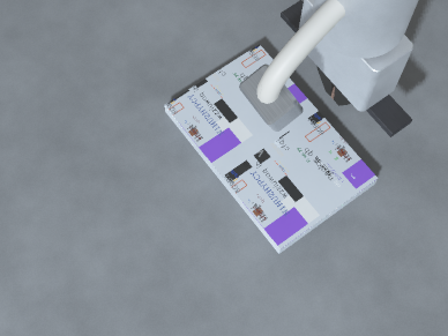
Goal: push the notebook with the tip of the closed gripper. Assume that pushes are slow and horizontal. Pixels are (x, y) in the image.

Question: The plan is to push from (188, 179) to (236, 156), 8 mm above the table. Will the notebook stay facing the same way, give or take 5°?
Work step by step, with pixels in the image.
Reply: In the image, it goes mostly right.
The center of mass is at (268, 144).
The push's line passes through the center of mass.
Pushing right, through the center of mass, slides it with almost no turn.
Answer: Yes
